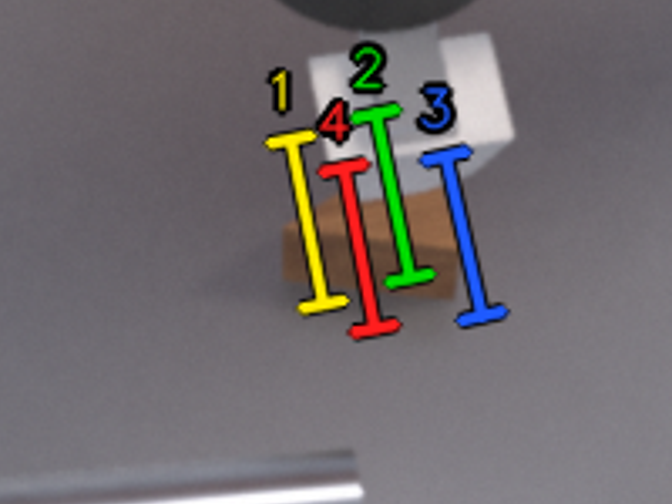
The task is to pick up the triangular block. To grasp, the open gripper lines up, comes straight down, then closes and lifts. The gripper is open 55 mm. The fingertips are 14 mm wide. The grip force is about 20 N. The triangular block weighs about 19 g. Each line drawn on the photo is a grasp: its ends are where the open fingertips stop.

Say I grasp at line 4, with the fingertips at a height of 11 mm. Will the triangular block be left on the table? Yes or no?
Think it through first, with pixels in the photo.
Open fingertips: [343, 168] and [374, 328]
Way in: clear.
The fingers overlap it by 24 mm from their tips.
Width at the pads: 25 mm
Once gripped, the pads press on it about 20° from head-on.
Weight: about 19 g
Center of mass: [388, 231], 9 mm horizontally from the middle of where it's gripped
The pads can hold that.
Answer: No
